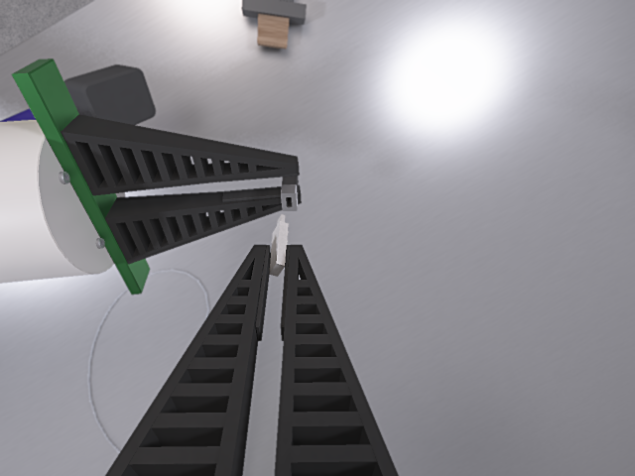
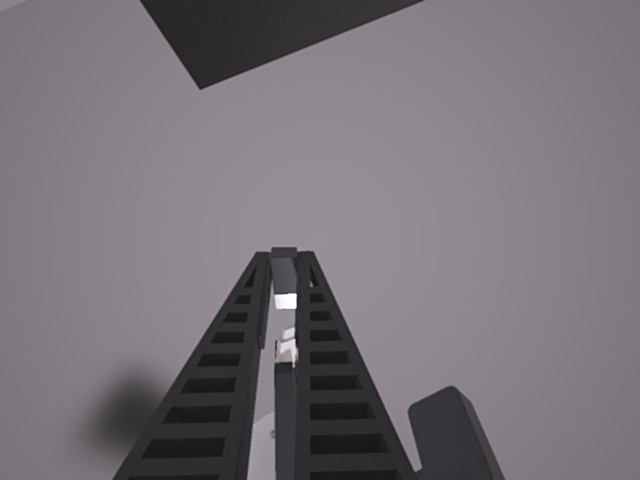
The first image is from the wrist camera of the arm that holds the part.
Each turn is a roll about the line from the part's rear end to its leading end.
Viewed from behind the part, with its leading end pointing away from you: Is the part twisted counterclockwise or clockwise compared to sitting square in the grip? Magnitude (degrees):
clockwise, 26°

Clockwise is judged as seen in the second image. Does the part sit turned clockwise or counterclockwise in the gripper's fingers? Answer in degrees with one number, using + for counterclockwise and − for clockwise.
26

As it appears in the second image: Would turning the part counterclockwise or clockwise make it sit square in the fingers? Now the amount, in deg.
clockwise, 26°

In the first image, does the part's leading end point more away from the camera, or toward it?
away
